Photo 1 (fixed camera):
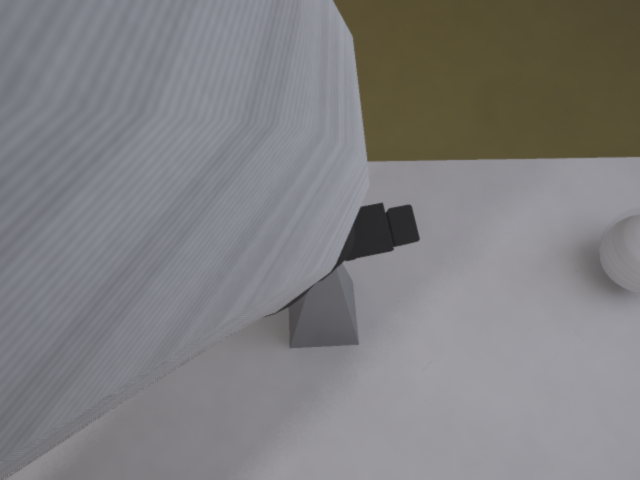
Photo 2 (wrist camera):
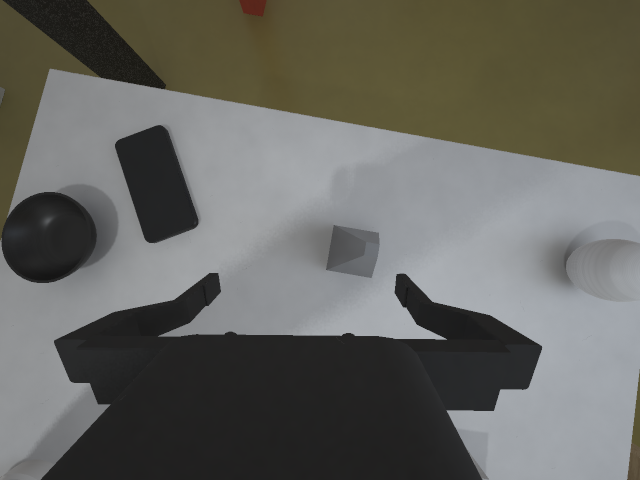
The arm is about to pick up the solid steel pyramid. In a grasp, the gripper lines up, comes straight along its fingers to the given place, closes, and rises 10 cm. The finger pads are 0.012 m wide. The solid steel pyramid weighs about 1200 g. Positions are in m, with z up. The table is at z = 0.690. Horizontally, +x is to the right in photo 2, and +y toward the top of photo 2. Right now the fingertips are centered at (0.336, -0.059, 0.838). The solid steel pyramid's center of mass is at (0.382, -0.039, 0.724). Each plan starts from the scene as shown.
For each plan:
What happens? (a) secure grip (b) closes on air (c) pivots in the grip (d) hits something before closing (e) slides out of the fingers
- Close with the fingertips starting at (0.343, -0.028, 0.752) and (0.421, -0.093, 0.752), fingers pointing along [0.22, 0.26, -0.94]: e
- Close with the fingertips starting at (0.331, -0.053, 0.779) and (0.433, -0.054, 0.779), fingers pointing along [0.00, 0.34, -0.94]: e
